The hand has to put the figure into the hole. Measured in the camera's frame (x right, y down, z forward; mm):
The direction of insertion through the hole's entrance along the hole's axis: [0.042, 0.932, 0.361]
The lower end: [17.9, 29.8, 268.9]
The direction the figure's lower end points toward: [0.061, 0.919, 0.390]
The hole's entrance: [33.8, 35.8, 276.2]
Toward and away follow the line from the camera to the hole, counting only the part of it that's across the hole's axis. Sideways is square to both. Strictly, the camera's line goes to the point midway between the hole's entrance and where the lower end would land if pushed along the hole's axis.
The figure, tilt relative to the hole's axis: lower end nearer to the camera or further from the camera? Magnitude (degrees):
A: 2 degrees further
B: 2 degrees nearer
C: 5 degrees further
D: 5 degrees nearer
A
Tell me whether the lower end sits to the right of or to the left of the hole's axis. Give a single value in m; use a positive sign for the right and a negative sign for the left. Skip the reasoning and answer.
-0.0151
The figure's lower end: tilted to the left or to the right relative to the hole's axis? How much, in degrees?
right, 1 degree
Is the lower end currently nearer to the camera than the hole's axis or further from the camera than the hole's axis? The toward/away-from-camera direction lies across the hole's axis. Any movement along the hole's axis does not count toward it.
nearer
